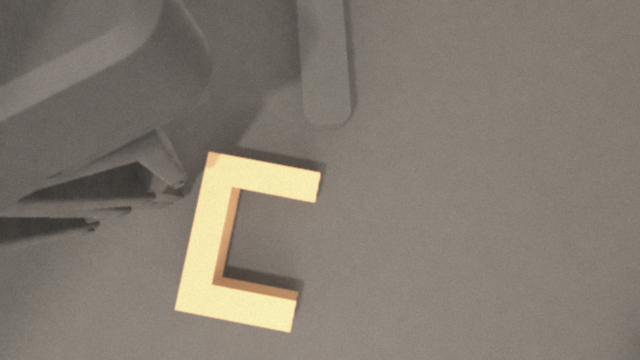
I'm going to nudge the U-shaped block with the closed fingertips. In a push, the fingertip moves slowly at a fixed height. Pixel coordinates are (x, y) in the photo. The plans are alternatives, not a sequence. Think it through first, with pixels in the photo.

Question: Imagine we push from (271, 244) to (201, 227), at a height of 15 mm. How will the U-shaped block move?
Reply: Center of mass: (240, 236)
The line of the push goes through the center of mass.
That leaves almost no lever to turn it.
Answer: It slides along with almost no turn.

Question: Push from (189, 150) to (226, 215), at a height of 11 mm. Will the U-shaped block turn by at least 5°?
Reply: Center of mass: (240, 236)
The line of the push goes through the center of mass.
The fingertip meets that side 49° from head-on, so it slides along it, and the force ends up left of the center of mass.
That turns it clockwise.
Answer: Yes

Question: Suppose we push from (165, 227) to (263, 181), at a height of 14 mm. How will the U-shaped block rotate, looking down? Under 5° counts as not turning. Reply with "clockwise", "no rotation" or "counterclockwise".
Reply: Center of mass: (240, 236)
Looking along the push, its line passes 20 mm left of the center of mass.
Pushing on the left turns it clockwise.
Answer: clockwise
